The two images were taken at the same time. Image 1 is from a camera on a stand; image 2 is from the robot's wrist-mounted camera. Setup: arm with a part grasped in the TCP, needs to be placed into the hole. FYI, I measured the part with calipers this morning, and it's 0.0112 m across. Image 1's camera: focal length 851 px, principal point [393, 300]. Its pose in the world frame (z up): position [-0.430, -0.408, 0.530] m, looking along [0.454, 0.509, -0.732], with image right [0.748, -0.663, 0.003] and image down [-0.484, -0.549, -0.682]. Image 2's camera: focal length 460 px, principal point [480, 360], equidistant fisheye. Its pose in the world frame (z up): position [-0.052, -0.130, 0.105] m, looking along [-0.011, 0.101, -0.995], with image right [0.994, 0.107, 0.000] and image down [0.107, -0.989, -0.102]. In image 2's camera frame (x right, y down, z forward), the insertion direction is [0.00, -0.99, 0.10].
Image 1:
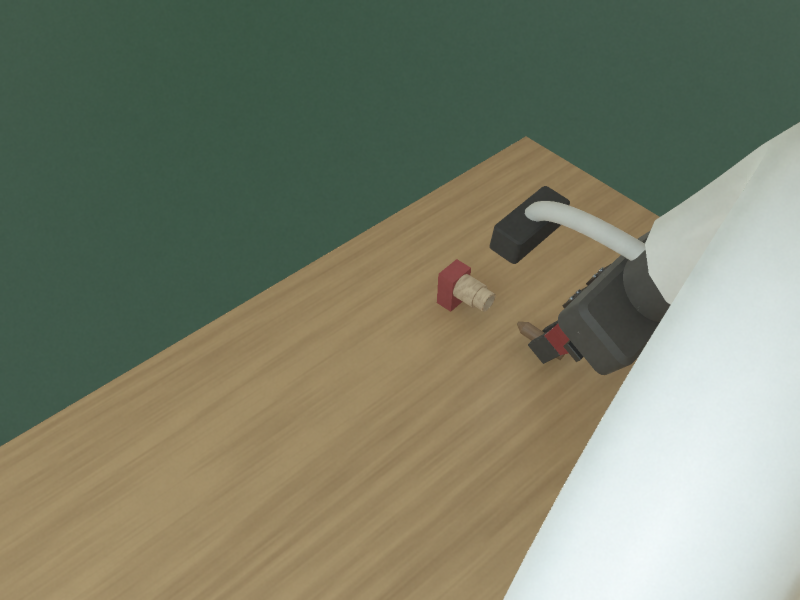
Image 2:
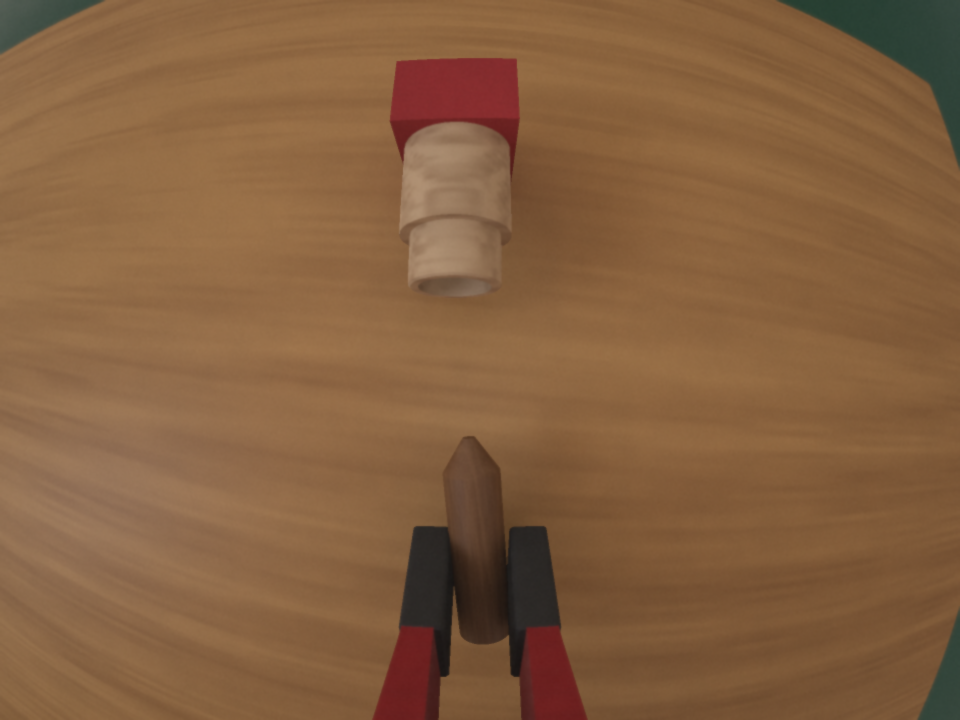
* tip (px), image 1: [517, 322]
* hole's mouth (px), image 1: [489, 302]
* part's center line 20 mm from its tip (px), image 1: [538, 337]
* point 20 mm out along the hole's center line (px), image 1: [508, 315]
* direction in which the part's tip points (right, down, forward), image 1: [-0.78, -0.55, 0.30]
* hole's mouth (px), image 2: [454, 287]
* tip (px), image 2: [468, 437]
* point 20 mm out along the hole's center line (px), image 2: [453, 397]
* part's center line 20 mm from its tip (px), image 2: [476, 533]
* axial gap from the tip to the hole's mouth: 27.5 mm
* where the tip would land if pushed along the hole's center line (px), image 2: [469, 295]
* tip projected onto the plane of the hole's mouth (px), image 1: [490, 305]
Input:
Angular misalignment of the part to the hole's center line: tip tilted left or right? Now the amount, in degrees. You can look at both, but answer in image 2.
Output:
5° left
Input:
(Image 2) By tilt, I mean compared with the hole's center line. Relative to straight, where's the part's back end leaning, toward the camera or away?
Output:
It's leaning away from the camera.
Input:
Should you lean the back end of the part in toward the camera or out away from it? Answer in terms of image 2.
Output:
toward
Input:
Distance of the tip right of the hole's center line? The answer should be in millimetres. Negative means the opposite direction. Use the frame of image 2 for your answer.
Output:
2.7
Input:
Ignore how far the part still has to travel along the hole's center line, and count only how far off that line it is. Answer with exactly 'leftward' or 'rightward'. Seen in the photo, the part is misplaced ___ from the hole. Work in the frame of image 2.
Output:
rightward
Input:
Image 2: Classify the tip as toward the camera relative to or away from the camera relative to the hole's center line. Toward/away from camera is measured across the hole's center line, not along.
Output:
away
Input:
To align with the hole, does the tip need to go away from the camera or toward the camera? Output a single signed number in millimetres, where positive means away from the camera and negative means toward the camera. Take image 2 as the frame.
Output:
-5.6
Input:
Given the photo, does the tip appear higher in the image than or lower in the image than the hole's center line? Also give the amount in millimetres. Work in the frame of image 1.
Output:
1.6 mm lower
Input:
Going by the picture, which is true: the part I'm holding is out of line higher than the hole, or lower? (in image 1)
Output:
lower
